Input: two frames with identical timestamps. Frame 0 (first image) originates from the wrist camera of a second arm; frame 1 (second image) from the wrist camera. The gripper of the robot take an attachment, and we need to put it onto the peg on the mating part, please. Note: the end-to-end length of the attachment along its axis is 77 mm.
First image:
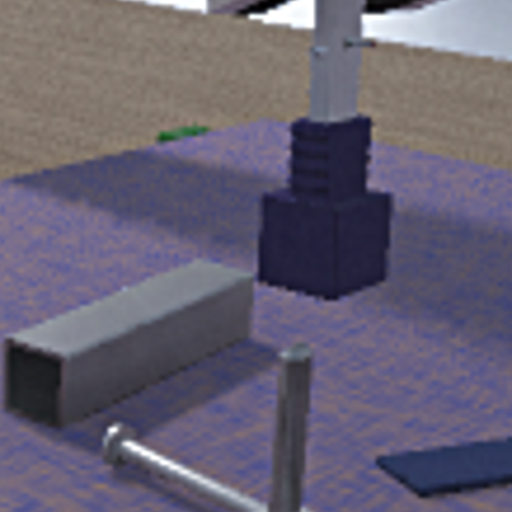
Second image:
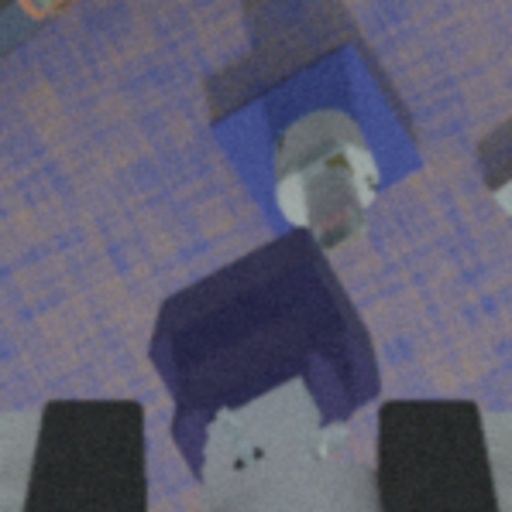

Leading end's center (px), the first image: (321, 281)
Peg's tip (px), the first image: (297, 347)
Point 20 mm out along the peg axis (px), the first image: (306, 229)
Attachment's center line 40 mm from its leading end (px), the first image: (337, 45)
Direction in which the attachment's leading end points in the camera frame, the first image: [-0.03, 0.99, 0.17]
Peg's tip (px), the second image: (339, 233)
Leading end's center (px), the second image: (265, 322)
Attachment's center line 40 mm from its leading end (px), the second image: (263, 478)
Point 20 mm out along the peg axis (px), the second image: (350, 275)
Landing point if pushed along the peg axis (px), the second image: (265, 303)
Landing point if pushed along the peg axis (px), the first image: (318, 327)
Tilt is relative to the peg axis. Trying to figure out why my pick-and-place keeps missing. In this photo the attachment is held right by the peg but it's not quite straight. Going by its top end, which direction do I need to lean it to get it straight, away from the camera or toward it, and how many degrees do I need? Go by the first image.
Toward the camera, 2°
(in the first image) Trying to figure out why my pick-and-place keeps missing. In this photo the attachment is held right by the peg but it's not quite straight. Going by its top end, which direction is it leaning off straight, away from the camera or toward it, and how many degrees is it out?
Away from the camera, 2°
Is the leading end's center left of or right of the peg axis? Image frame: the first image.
Right
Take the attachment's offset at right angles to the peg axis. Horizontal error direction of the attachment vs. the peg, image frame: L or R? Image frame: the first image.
R
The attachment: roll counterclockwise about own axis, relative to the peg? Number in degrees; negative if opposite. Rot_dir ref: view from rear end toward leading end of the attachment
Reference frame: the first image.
-2
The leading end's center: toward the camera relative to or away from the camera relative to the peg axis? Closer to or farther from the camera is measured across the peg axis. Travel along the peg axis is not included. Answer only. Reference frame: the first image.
Away
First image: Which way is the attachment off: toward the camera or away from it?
Away from the camera, 10.9 mm.
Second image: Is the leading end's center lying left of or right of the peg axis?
Left
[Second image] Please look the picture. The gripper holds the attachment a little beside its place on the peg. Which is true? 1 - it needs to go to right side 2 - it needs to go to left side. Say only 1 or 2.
1
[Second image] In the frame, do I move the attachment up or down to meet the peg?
up
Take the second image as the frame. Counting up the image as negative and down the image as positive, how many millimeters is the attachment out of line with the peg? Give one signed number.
+7.9 mm
